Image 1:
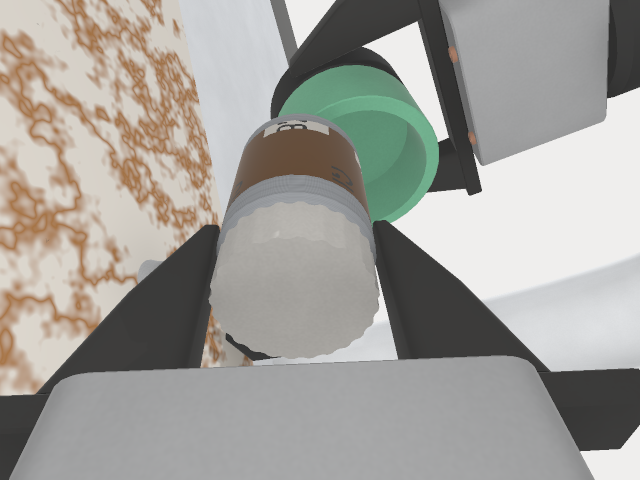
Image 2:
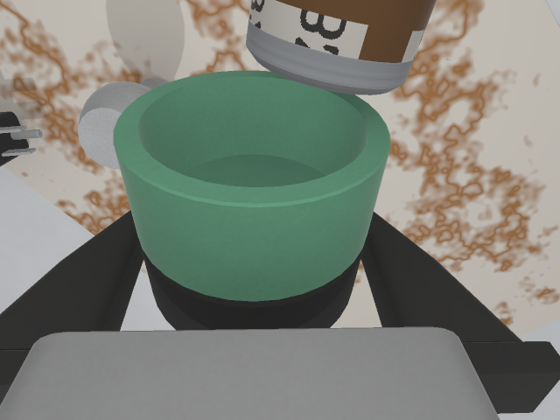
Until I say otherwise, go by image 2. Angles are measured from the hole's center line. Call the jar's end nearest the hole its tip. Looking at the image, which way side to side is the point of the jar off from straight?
Left

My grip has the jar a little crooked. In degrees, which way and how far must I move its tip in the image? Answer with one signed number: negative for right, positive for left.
-8°

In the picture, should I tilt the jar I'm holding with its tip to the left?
No

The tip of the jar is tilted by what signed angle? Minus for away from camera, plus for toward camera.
+5°

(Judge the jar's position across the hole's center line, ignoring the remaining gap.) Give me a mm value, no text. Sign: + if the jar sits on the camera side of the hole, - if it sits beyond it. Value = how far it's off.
-16.9

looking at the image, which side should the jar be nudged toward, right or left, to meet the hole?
left
